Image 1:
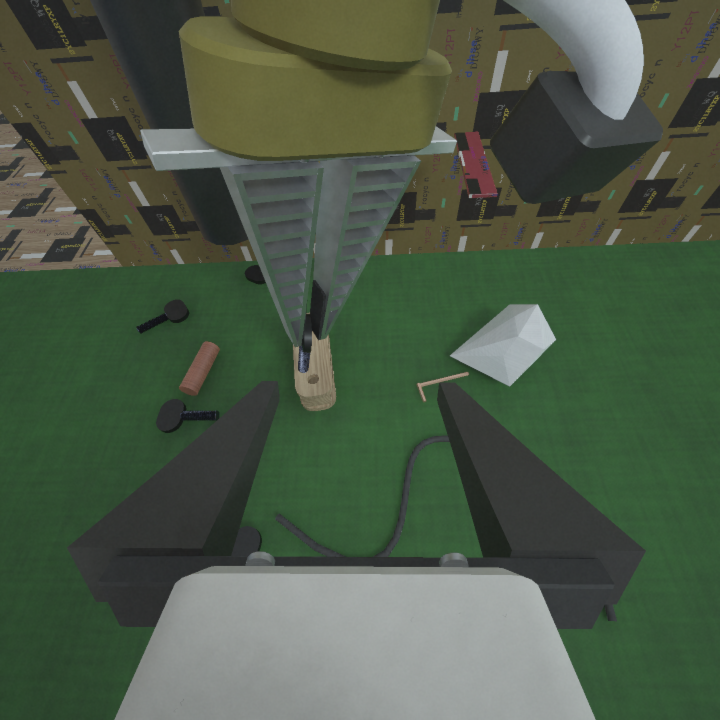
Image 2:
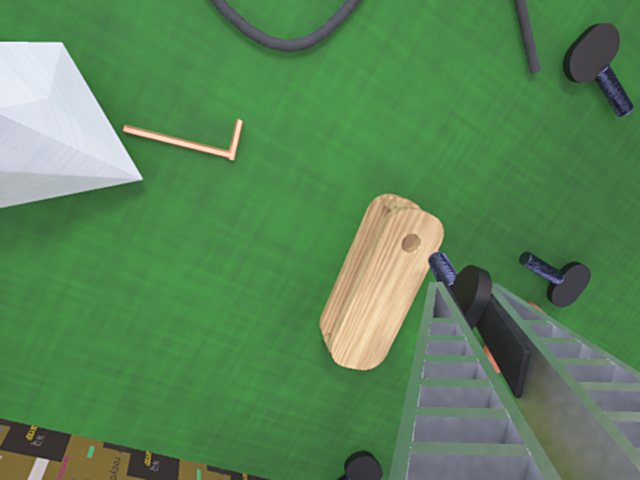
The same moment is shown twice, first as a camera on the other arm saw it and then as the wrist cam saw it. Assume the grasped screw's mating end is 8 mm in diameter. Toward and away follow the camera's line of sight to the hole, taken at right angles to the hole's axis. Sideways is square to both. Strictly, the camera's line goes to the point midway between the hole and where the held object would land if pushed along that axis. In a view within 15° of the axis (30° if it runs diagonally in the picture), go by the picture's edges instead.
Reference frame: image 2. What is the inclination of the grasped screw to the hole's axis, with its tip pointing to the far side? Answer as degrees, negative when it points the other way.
12
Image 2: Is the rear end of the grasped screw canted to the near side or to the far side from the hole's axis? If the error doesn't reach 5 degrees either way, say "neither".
near side
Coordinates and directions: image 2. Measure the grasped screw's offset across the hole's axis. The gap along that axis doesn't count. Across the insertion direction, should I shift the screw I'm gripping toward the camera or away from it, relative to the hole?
I should shift it toward the camera.
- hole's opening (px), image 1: [312, 378]
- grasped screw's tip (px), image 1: [303, 369]
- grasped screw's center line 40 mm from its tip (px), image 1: [306, 330]
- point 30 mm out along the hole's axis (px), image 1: [305, 357]
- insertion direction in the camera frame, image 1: [0.06, 0.55, 0.84]
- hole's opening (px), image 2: [411, 243]
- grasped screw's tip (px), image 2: [437, 259]
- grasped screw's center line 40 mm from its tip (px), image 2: [464, 309]
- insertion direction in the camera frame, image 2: [-0.24, -0.36, 0.90]
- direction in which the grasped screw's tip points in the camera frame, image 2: [0.02, -0.36, 0.93]
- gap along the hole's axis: 16 mm
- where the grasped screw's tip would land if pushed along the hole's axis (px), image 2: [420, 245]
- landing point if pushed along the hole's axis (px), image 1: [307, 380]
